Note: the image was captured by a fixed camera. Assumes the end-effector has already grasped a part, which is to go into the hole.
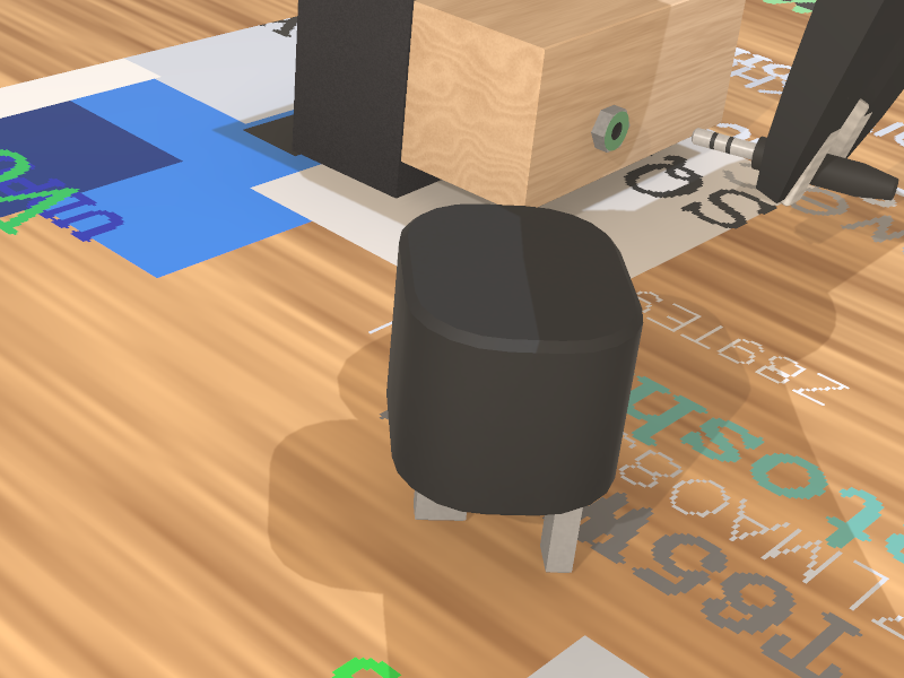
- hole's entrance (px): (616, 131)
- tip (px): (693, 135)
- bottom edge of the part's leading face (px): (691, 141)
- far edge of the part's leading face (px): (695, 136)
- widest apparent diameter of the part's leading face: 12 px
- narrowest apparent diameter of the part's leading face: 3 px
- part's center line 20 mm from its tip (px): (785, 160)
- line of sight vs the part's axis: 73°
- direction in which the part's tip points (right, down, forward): [-0.87, -0.30, 0.39]
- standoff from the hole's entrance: 17.5 mm
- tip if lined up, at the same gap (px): (685, 158)
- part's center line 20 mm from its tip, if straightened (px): (777, 167)
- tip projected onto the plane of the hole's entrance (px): (624, 109)
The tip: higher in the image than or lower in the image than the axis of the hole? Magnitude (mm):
4.9 mm higher
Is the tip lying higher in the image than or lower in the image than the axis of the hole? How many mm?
4.9 mm higher
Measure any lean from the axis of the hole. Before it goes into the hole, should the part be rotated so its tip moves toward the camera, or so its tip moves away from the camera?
It should be rotated so its tip moves away from the camera.
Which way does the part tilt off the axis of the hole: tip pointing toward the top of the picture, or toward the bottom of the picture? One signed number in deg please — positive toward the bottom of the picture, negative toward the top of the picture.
6
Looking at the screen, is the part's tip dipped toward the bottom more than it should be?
Yes
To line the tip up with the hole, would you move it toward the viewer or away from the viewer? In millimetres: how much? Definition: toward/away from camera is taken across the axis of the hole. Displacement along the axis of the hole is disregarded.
0.5 mm away
